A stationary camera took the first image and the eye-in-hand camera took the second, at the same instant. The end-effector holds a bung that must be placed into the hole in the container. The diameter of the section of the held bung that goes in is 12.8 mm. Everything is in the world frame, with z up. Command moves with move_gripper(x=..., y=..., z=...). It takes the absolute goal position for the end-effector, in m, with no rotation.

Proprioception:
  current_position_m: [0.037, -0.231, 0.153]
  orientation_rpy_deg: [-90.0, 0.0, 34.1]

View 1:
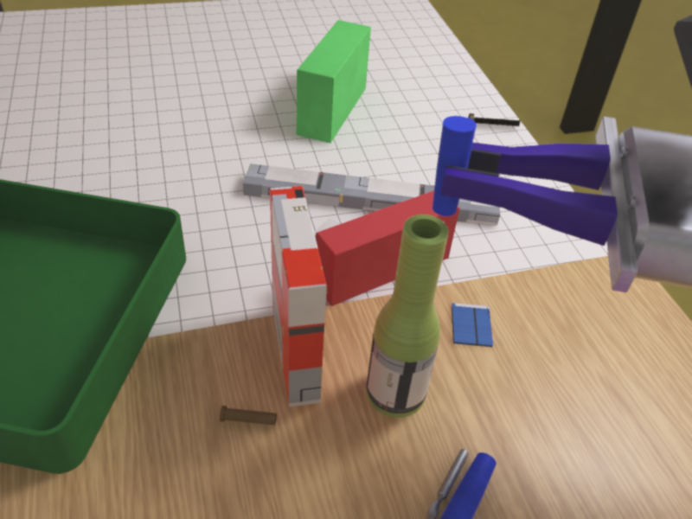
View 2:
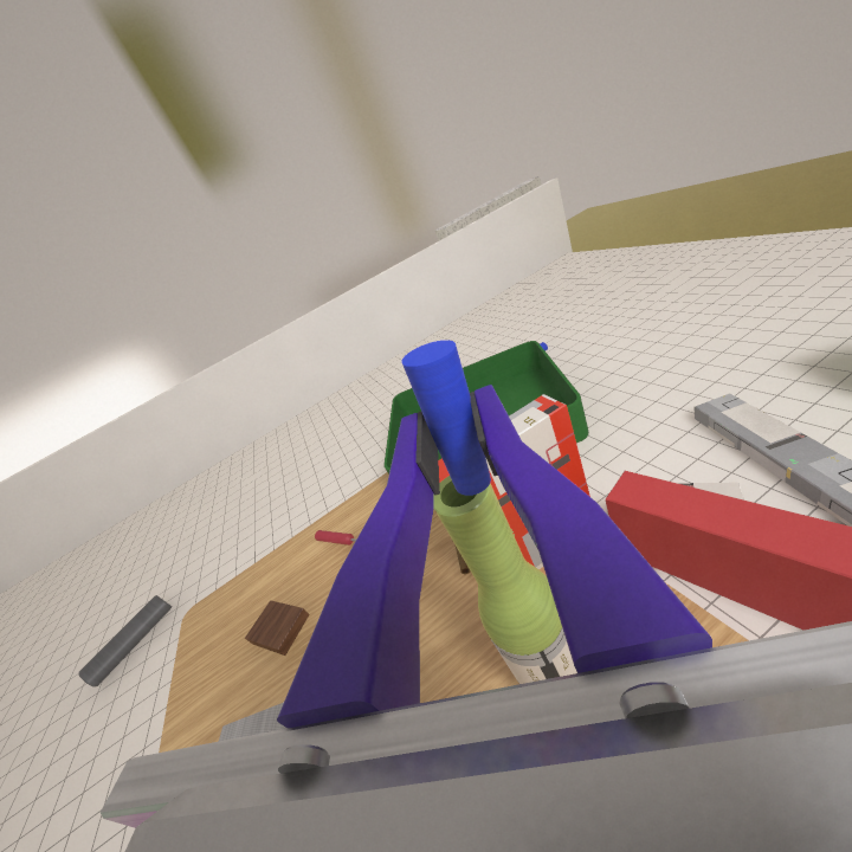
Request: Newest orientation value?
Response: [-90.0, 0.0, 34.1]

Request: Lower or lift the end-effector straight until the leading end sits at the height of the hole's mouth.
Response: move_gripper(x=0.037, y=-0.231, z=0.146)

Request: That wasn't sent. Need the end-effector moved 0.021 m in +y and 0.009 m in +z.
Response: move_gripper(x=0.037, y=-0.210, z=0.162)
